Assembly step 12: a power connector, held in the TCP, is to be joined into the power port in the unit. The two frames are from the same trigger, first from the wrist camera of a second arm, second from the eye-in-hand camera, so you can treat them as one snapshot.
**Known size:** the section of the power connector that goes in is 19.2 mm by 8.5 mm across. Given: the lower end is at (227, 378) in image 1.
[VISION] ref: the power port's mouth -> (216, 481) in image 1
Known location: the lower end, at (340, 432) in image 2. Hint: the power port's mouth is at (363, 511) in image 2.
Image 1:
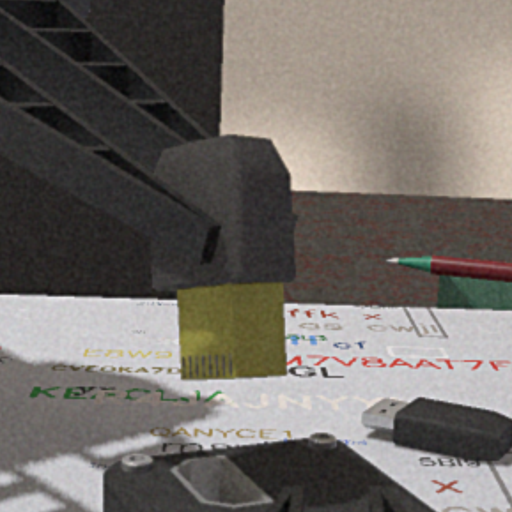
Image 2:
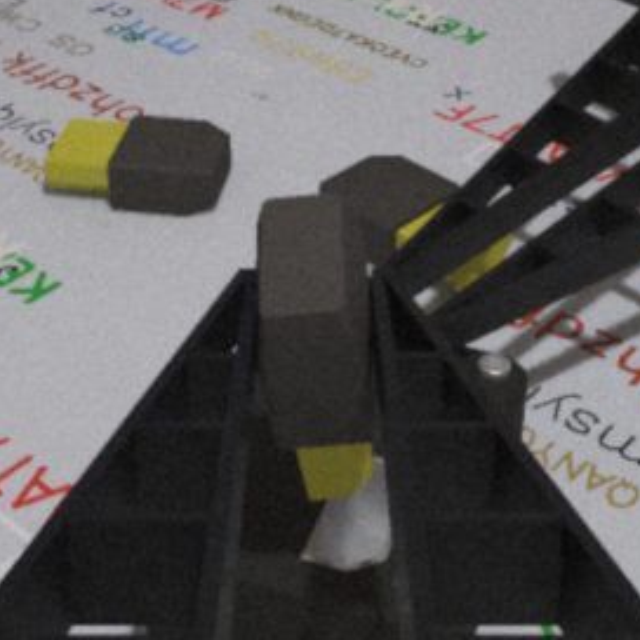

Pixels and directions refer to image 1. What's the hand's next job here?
Tilt the power connector's top 5 degrees to the right and 16 degrees toward the viewer, pivoting on its lower end. Roll it 20 degrees clockwise, as seen from its top. Shift the power connector 1.2 mm to the left and 3.8 mm toward the viewer. Then guide it straight in.
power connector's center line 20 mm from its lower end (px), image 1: (221, 256)
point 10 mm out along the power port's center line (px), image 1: (218, 423)
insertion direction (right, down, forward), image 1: [-0.05, 0.97, 0.25]
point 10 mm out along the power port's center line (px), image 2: (364, 458)
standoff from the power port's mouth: 16.4 mm
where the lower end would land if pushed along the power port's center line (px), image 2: (339, 522)
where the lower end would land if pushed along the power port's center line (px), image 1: (224, 473)

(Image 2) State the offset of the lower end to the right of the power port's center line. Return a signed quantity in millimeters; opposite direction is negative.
-3.3

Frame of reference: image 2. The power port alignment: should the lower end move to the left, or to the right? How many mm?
right, 3.3 mm
